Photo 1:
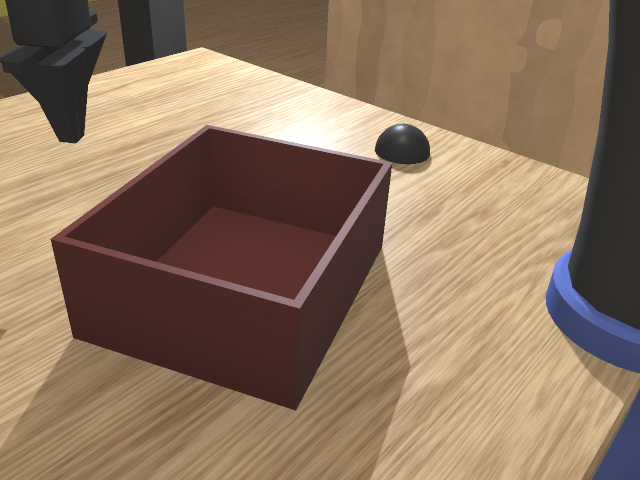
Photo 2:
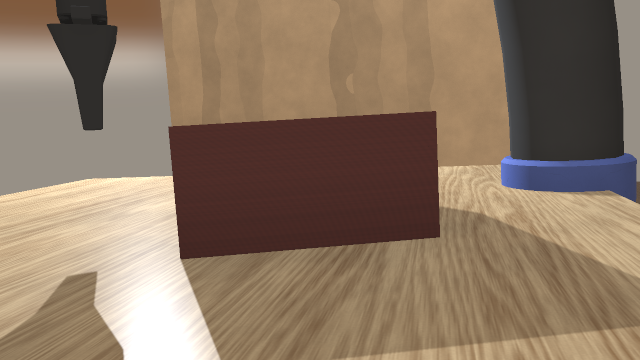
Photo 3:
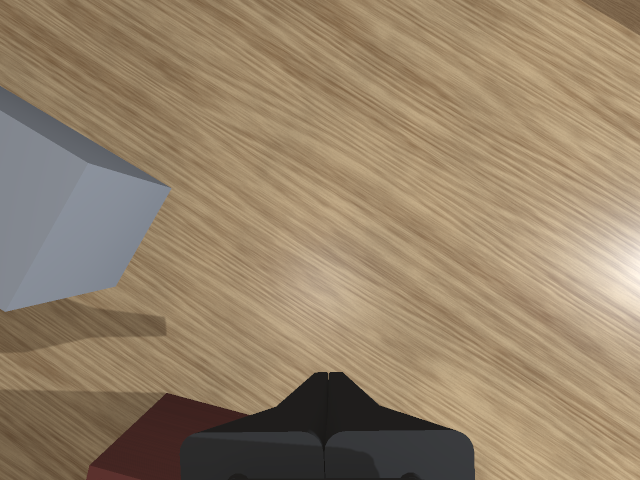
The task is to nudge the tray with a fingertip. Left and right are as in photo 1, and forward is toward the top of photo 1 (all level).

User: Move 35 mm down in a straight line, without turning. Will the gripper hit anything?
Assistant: No.
